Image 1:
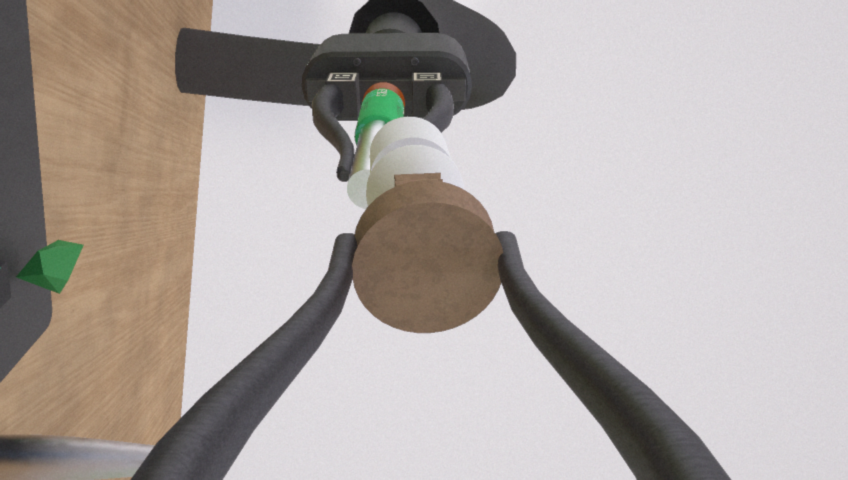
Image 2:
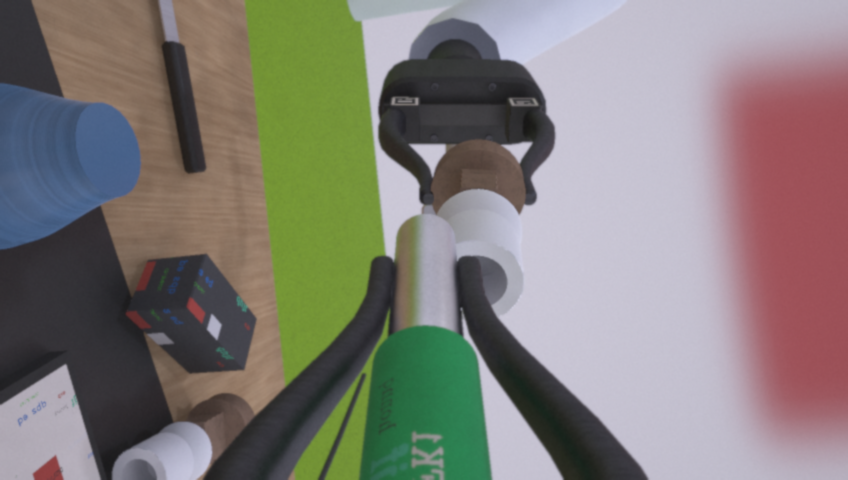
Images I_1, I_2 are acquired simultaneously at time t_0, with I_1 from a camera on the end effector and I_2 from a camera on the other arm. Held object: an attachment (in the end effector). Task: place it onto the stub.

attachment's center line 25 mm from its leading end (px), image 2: (477, 246)
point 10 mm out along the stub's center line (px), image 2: (425, 225)
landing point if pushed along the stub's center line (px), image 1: (408, 152)
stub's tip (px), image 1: (369, 189)
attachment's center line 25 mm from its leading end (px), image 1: (413, 179)
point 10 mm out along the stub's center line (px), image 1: (367, 201)

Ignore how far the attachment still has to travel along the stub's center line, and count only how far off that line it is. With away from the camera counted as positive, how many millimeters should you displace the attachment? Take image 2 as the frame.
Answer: -17 mm

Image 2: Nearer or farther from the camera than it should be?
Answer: farther
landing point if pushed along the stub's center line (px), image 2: (477, 284)
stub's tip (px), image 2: (425, 240)
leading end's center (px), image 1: (408, 154)

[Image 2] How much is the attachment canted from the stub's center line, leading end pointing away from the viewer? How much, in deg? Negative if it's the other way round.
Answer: -2

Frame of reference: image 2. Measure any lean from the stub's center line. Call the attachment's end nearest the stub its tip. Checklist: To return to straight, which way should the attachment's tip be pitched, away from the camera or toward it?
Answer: The tip should be pitched 2° away from the camera.
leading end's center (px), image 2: (476, 282)
